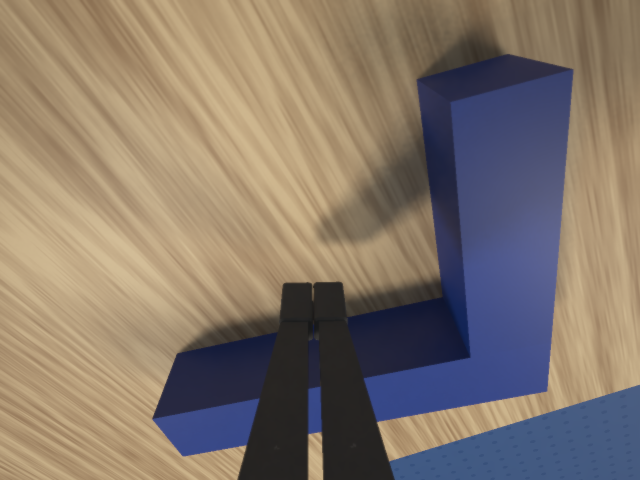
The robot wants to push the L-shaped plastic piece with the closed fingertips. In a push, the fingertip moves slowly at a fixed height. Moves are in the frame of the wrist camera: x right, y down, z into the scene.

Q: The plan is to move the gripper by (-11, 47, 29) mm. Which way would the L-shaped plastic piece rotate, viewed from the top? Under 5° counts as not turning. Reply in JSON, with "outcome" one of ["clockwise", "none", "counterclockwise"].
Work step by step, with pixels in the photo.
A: The push goes from (312, 292) to (283, 410).
In the photo, it goes mostly down.
The center of mass is at (389, 322). Projected to the push's height, it's at (392, 331).
The push's line passes left of the center of mass.
Pushing down, left of the center of mass, turns it counterclockwise.
Answer: {"outcome": "counterclockwise"}

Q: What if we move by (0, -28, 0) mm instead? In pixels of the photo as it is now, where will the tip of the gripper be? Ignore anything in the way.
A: (312, 196)
